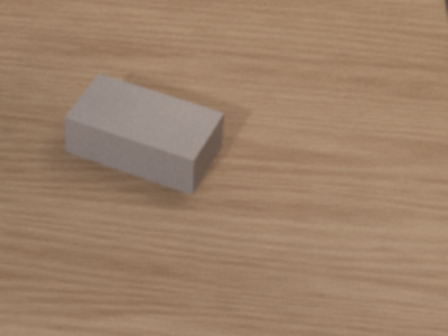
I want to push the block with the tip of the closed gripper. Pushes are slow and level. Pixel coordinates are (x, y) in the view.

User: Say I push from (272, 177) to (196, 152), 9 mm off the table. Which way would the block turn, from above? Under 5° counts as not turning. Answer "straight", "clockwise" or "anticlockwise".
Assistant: straight
